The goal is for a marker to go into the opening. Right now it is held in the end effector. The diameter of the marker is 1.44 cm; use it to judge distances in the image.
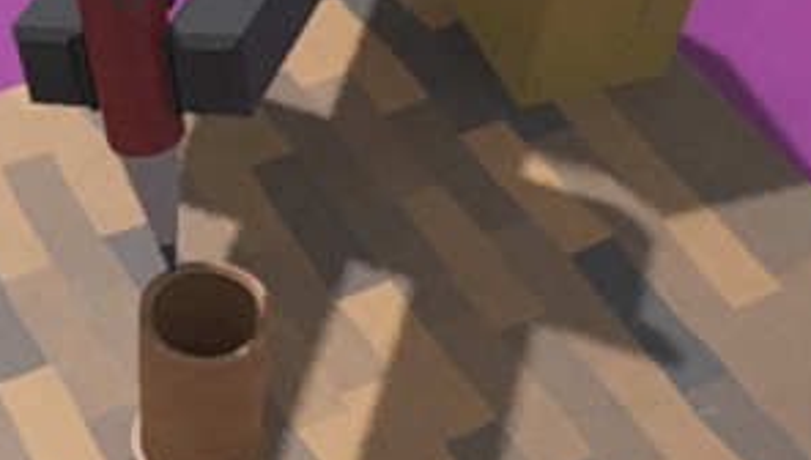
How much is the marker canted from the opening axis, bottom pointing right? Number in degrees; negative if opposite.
+10

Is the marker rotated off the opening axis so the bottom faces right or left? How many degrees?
10° right

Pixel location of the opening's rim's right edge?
(261, 312)

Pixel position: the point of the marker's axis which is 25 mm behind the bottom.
(151, 157)

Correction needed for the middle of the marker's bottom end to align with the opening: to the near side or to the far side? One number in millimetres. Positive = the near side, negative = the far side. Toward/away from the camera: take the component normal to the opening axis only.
+4.6

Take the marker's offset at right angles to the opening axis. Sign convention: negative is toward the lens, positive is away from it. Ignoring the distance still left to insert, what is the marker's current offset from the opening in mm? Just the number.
4.6

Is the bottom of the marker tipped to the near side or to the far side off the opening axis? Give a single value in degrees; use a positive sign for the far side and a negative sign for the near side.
-11

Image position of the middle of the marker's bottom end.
(172, 269)

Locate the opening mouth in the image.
(205, 310)

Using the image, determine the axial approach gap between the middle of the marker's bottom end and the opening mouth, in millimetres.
6.4

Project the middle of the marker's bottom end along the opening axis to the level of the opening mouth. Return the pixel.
(172, 291)
